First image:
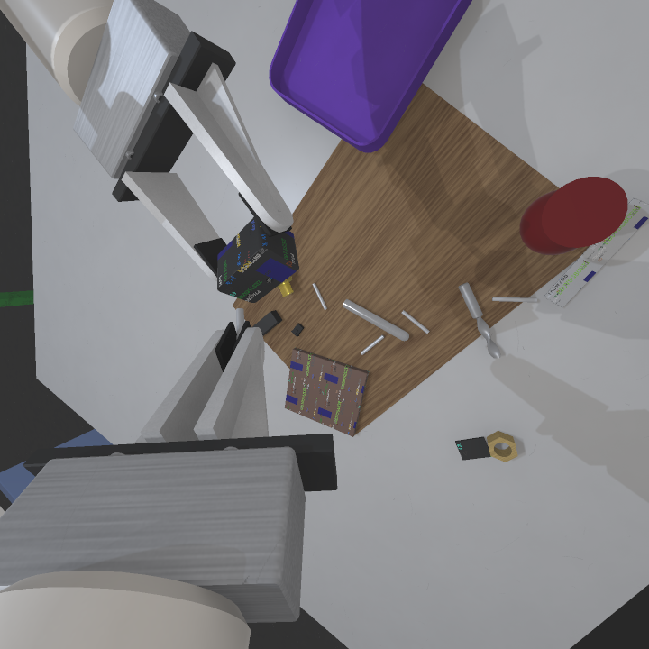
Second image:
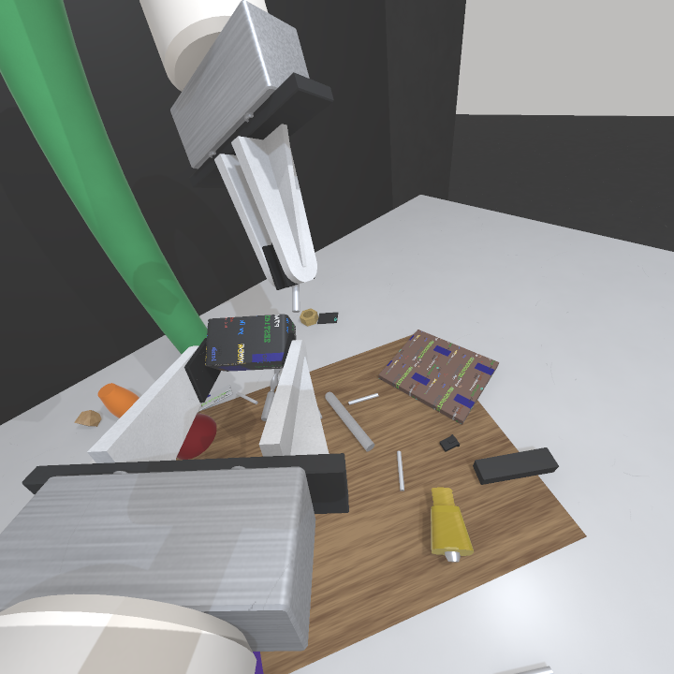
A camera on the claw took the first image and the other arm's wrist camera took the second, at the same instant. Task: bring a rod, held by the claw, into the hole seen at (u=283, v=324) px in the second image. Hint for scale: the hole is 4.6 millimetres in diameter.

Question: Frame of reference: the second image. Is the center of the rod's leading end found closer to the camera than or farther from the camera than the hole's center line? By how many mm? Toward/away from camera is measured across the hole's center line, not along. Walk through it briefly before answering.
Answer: The second image: tip at (296, 311), hole at (283, 324)
The first image: tip at (239, 310), hole at (250, 295)
Let g be the gap along the axis, d the offset away from the second image's camera, and s the offset to the right in the second image
s ≈ 6.8 mm
In the second image it looks 7.2 mm out along the axis: 0.96 g - 0.29 d + 0.01 s = 7.2
In the first image it looks -6.4 mm across the axis (right is positive): 0.91 d - 0.42 s = -6.4
Solving: g = 6.3 mm, d = -3.9 mm
So: 3.9 mm closer
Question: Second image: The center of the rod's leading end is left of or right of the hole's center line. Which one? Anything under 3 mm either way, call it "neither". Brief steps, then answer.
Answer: Tip at (296, 311), hole at (283, 324)
Gap along the axis ≈ 6.3 mm
Pushed straight in, it lands at (296, 322)
Its miss has a component of 12.7 px right
Scale that way ≈ 1.86 px/mm
Offset = 12.7 / 1.86 = 6.8 mm
So: Right
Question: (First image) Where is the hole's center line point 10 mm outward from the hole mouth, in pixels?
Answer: (251, 310)
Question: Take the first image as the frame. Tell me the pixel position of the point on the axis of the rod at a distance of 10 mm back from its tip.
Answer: (240, 325)
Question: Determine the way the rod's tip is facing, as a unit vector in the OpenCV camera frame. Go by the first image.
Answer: [-0.17, -0.87, 0.46]
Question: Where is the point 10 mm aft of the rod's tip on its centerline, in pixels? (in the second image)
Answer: (295, 294)
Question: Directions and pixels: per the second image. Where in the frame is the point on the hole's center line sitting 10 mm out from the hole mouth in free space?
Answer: (283, 307)
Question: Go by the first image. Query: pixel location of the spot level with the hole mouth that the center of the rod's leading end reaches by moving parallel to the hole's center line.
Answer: (239, 300)
